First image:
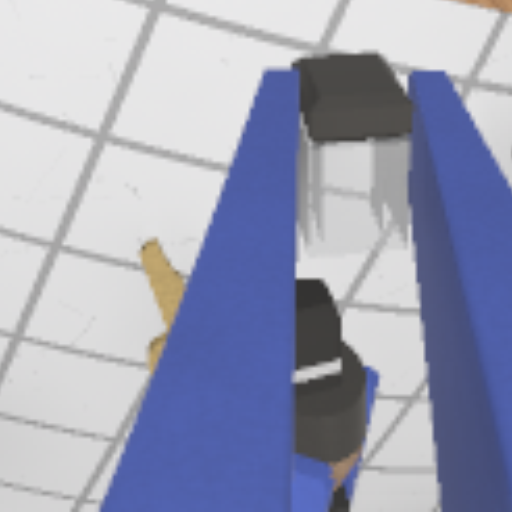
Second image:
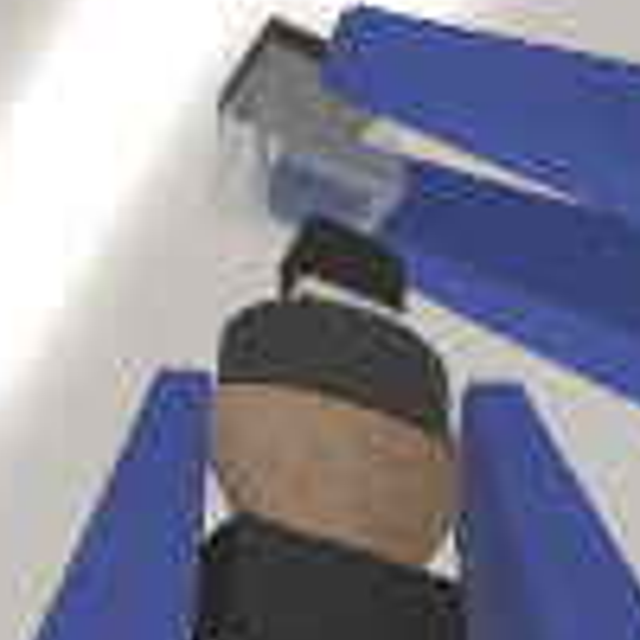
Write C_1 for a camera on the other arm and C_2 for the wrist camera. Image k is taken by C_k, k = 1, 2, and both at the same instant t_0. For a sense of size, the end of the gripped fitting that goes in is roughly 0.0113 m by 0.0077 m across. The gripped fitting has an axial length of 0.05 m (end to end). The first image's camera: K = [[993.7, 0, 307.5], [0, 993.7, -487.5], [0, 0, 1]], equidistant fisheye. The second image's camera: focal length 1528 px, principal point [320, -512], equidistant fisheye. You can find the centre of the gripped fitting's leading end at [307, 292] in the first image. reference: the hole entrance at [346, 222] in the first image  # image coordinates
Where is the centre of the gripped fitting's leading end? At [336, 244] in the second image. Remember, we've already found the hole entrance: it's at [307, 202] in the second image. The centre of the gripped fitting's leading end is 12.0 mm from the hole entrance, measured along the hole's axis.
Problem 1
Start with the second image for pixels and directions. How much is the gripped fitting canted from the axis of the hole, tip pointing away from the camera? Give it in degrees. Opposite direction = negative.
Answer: -2
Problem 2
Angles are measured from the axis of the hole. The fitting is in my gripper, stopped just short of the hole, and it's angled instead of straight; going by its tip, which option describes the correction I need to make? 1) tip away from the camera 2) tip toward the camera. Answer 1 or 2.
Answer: 1
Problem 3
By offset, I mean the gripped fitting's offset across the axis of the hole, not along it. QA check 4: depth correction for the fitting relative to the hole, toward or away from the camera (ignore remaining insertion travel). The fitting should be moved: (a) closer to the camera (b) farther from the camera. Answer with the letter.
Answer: b
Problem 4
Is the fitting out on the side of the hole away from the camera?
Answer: No
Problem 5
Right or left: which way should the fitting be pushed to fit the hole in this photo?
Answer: It should be pushed to the left.
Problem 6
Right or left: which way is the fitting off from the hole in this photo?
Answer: It's off to the right.
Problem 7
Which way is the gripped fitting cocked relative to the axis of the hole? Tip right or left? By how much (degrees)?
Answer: right, 1°
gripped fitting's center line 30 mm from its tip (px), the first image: [314, 431]
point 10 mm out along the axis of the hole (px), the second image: [307, 264]
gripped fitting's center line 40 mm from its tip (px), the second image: [333, 574]
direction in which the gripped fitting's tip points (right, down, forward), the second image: [0.01, -0.26, 0.96]
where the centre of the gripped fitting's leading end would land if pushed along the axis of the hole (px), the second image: [334, 170]
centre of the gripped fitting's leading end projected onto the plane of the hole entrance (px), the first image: [308, 226]
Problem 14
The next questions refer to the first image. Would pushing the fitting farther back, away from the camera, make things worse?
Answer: No
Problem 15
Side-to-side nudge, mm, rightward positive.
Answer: 5.2 mm
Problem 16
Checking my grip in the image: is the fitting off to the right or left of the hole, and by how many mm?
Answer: Left, 5.2 mm
